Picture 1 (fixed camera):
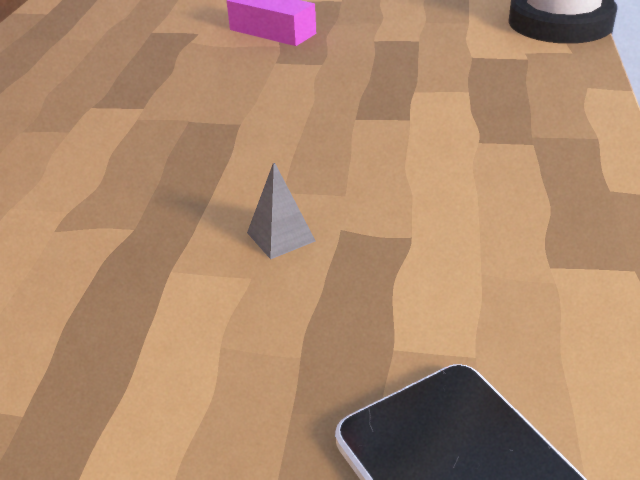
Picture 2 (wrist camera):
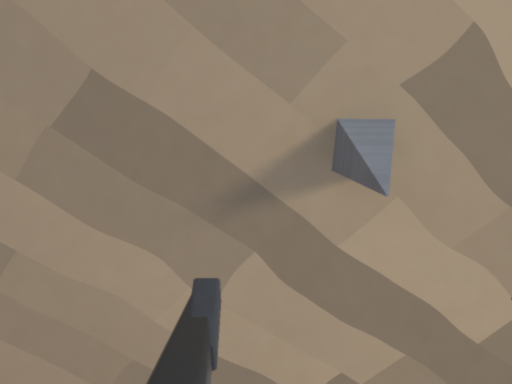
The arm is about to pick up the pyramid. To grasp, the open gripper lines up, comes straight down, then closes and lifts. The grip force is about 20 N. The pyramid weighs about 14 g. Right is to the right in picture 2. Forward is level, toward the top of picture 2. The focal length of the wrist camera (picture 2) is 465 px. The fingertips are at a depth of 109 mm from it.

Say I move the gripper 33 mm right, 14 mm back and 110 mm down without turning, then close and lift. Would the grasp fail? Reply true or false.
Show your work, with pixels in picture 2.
Open fingertips: (307, 143) and (458, 142)
Their height above the table: 29 mm
Way in: clear.
Between the pads: nothing. They close 5 mm to the side of it.
Answer: true

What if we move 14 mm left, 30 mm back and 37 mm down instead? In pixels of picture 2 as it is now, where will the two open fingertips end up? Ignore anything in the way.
(187, 280) and (392, 278)

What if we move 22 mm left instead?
(125, 291) and (420, 287)
